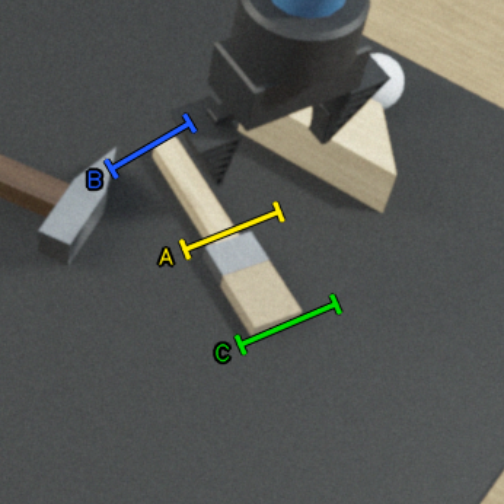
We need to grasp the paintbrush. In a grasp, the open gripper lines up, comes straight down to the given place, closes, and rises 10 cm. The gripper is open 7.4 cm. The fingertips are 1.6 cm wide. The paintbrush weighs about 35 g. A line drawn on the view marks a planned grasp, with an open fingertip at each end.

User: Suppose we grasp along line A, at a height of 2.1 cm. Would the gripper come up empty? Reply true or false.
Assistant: true
